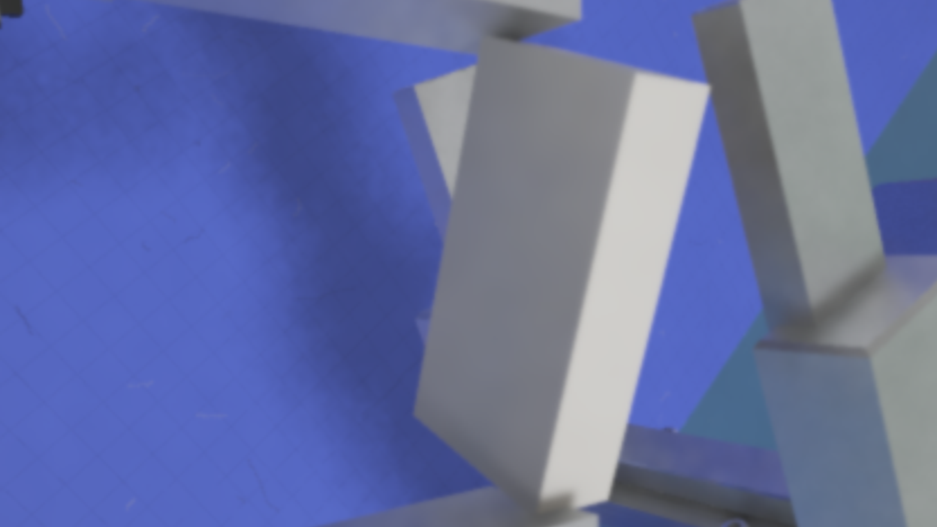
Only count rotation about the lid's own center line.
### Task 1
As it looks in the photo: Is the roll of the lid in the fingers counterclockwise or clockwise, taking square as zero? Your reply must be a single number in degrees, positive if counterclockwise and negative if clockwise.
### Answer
-21
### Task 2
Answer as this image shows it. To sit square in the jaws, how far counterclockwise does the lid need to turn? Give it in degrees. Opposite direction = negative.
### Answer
21
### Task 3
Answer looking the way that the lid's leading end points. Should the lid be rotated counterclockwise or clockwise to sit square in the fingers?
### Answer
Counterclockwise
